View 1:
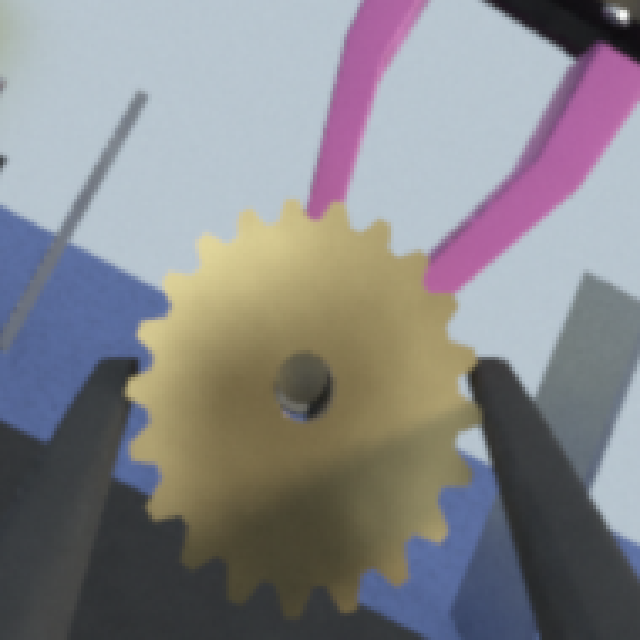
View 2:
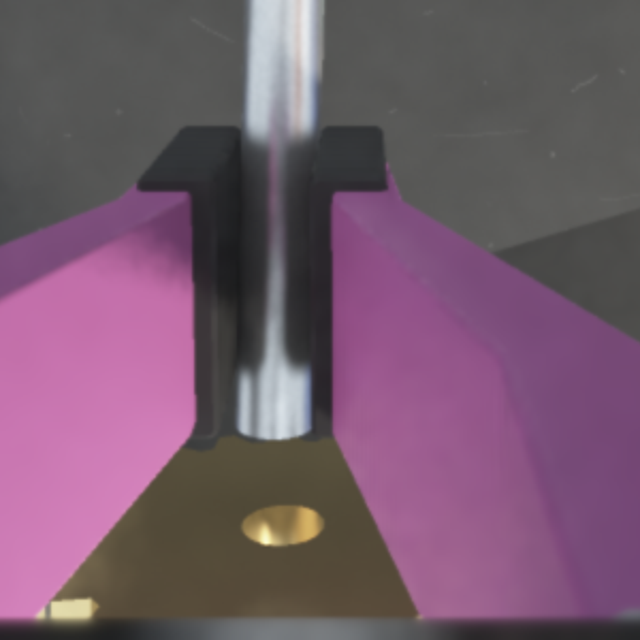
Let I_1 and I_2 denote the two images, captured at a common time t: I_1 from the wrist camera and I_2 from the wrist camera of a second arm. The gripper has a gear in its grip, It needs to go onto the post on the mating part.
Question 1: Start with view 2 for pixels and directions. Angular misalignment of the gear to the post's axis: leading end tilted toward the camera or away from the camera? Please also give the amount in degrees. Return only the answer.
1° away
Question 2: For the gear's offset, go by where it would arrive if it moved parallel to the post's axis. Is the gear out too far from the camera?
Yes
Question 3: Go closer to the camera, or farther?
Closer.
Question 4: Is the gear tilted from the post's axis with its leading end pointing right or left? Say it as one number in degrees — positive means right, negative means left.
-1
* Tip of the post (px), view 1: (301, 373)
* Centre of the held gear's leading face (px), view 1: (303, 386)
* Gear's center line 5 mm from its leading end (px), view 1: (304, 386)
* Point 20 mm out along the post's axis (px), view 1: (301, 374)
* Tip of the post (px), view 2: (274, 422)
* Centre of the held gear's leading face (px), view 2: (283, 524)
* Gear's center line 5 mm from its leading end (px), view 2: (283, 569)
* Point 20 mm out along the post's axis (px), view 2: (270, 601)
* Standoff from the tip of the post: 11.9 mm
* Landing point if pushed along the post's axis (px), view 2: (285, 418)
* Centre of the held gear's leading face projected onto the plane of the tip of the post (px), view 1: (303, 384)
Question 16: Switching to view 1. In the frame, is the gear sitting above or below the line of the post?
Below
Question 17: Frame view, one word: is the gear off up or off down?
down
